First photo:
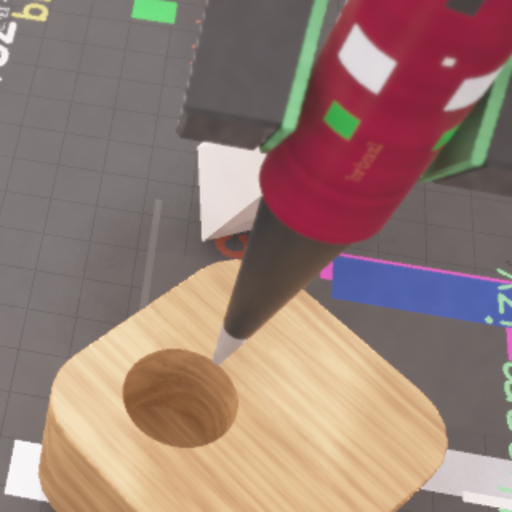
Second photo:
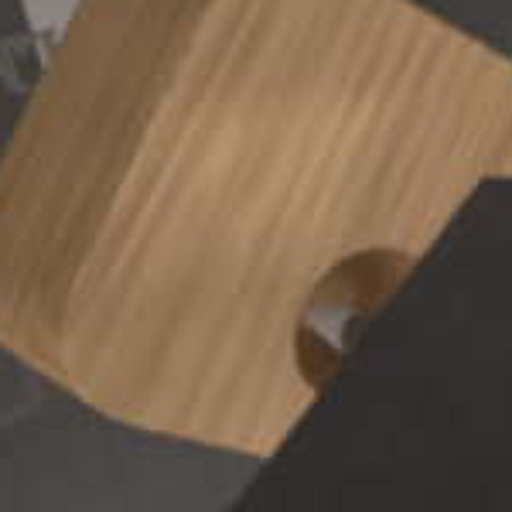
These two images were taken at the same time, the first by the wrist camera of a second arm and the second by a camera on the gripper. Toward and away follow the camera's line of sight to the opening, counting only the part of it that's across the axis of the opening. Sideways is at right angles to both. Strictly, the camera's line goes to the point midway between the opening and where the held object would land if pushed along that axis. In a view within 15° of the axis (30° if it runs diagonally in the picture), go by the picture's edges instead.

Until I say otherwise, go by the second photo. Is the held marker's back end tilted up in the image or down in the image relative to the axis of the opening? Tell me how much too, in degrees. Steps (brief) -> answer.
Leading end at (312, 317)
10 mm back along its center line: (357, 332)
If it were straight, that would be at (358, 339)
The difference has a component of 5.4 px up in the image
At about 8.9 px/mm, that's 5.4 / 8.9 = 0.6 mm
Its back end leans asin(0.6 / 10) = 3° that way, so its leading end points down in the image
Answer: up, 3°
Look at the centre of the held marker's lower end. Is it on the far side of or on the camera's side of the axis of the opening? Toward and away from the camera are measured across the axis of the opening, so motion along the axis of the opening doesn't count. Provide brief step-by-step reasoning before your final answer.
The second photo: leading end at (312, 317), opening at (372, 328)
The first photo: leading end at (217, 360), opening at (180, 397)
Let g be the gap along the axis, d the offset away from the second photo's camera, and s the offset downward in the second photo
s ≈ 1.9 mm
In the second photo it looks -6.7 mm out along the axis: 0.59 g + 0.81 d - 0.01 s = -6.7
In the first photo it looks 8.5 mm out along the axis: 0.55 g - 0.7 d + 0.45 s = 8.5
Solving: g = 1.8 mm, d = -9.5 mm
Answer: camera's side
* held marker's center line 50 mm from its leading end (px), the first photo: (342, 161)
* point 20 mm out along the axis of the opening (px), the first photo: (207, 332)
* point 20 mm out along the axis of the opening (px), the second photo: (466, 372)
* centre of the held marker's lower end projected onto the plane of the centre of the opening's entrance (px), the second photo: (304, 313)
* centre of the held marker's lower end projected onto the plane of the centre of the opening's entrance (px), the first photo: (214, 366)
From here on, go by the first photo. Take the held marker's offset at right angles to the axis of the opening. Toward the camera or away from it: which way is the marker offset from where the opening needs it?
Away
